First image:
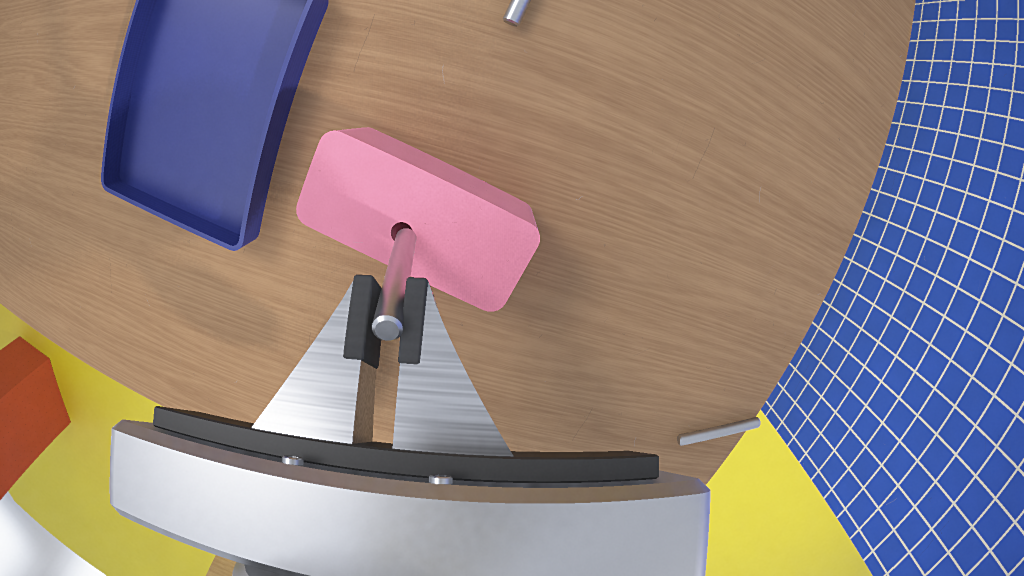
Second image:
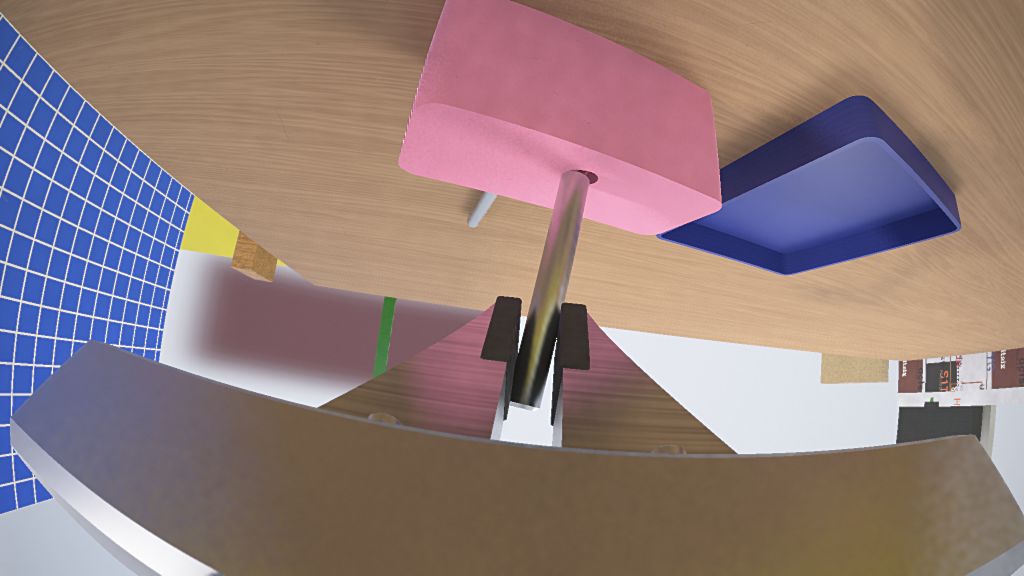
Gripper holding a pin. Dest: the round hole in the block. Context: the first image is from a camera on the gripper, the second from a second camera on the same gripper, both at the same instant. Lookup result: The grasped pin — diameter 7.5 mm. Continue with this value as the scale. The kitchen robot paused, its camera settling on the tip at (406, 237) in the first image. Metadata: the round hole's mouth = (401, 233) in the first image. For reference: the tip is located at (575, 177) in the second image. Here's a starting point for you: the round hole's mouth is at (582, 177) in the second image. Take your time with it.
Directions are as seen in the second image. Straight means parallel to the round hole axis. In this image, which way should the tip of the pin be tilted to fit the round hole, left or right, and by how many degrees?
Left, 7 degrees

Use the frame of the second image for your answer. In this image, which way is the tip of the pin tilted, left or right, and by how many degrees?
Right, 7 degrees

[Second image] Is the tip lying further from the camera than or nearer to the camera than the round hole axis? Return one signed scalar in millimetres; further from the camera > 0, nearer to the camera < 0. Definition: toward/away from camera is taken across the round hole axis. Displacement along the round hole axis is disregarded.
-1.4

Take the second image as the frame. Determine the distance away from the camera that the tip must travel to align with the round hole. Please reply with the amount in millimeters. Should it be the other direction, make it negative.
1.4

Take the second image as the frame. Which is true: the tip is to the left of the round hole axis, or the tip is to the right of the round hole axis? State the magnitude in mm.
1.7 mm left

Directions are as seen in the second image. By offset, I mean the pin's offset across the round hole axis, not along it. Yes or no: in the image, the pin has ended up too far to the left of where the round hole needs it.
Yes

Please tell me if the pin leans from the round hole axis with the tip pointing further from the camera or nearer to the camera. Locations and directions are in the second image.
further

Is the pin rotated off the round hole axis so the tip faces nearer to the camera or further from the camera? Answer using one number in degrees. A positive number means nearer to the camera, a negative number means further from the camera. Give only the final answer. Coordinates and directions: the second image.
-6
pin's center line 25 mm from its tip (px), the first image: (399, 268)
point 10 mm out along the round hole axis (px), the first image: (395, 241)
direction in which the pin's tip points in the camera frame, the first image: [-0.14, -0.48, 0.87]
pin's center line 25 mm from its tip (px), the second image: (556, 265)
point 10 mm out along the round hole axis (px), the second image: (580, 213)
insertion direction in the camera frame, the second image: [0.11, -0.97, 0.20]
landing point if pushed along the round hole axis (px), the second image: (575, 174)
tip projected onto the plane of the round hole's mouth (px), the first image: (406, 236)

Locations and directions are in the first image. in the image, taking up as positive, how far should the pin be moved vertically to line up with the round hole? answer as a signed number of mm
+1.4 mm

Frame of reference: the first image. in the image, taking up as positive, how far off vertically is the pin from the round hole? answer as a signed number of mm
-1.4 mm
